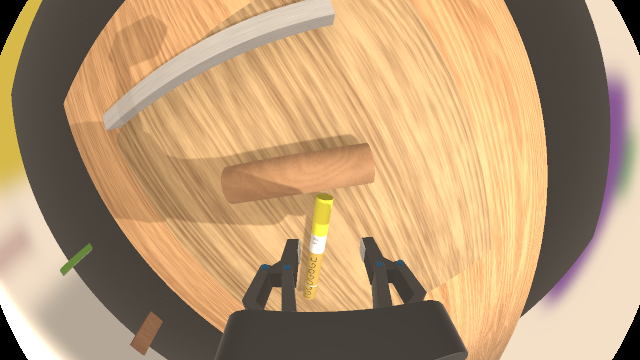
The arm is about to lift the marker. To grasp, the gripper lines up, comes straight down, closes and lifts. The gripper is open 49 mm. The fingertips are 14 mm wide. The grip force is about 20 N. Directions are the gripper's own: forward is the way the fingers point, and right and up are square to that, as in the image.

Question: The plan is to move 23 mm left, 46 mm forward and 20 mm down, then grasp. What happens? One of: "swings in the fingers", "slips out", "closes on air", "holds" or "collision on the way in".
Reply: holds
